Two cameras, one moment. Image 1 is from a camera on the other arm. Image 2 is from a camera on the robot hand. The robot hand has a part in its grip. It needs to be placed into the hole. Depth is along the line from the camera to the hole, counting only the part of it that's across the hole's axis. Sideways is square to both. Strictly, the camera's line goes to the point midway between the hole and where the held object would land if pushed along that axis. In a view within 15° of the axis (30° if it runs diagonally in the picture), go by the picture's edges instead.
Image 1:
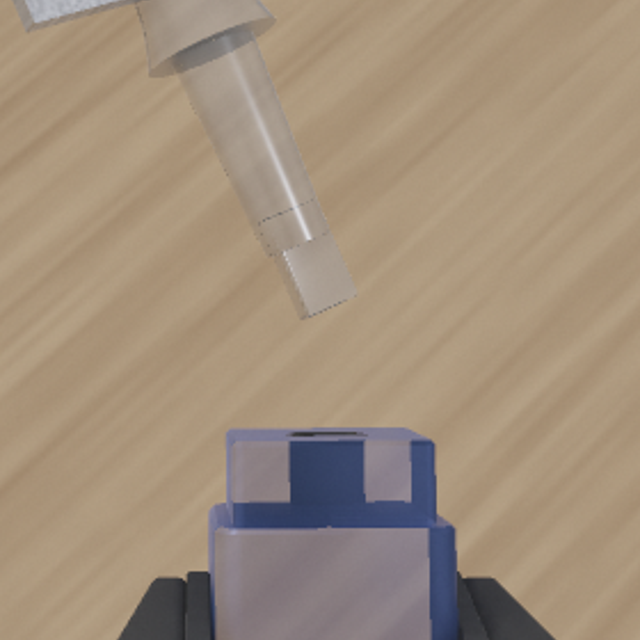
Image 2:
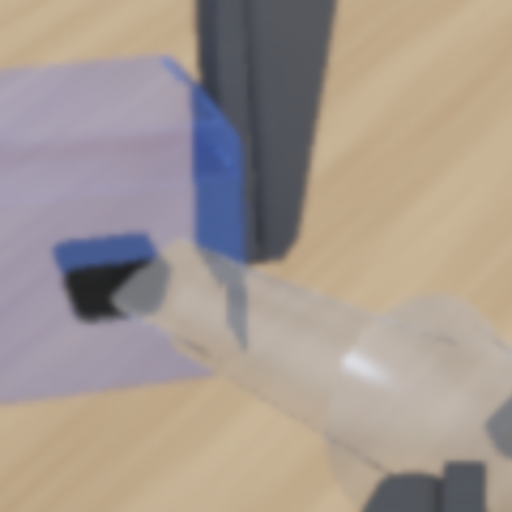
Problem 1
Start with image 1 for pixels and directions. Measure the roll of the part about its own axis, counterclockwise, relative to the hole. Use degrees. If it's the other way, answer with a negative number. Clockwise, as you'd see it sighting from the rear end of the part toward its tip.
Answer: 29
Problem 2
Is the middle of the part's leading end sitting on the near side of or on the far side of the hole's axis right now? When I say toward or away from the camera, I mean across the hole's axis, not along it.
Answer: Near side
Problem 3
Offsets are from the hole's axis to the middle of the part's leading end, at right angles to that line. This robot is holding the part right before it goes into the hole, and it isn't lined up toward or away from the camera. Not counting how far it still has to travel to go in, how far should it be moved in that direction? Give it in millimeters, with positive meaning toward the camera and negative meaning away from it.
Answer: -4 mm
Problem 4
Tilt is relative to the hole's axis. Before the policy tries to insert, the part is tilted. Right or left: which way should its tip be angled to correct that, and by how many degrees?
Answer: Left, 23 degrees
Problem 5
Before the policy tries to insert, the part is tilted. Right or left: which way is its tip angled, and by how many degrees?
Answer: Right, 23 degrees
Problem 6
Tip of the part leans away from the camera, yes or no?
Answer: Yes
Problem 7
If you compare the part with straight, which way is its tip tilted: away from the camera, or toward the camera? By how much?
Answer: Away from the camera, 3 degrees
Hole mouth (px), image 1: [325, 433]
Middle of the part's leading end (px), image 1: [326, 308]
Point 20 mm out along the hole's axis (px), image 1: [322, 199]
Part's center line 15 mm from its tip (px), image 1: [253, 142]
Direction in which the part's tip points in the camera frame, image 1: [0.40, 0.92, -0.06]
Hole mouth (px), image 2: [118, 291]
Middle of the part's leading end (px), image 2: [153, 282]
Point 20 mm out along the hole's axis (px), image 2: [184, 417]
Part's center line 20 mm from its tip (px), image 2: [370, 383]
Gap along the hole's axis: 11 mm
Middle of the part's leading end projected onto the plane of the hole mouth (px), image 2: [119, 223]
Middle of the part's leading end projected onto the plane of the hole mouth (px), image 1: [328, 438]
